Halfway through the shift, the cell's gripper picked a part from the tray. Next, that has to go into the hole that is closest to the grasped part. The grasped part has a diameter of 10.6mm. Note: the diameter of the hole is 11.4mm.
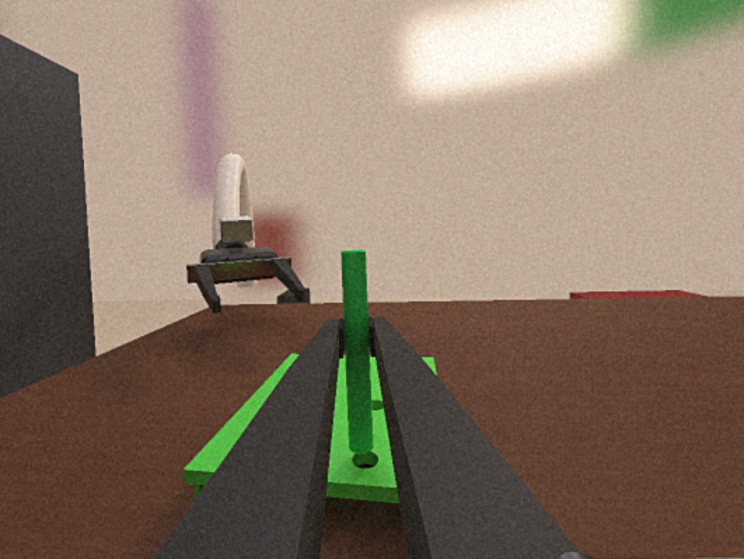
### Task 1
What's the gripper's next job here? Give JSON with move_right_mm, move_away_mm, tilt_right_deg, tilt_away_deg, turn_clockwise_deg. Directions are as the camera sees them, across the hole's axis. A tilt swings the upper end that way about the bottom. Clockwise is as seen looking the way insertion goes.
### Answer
{"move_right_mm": 1.5, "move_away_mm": -1.7, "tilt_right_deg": 0, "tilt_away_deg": 0, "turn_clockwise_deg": 0}
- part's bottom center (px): (361, 447)
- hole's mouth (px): (365, 459)
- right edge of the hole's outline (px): (378, 458)
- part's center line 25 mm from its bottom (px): (358, 390)
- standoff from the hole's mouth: 0.41 cm
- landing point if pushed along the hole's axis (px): (361, 456)
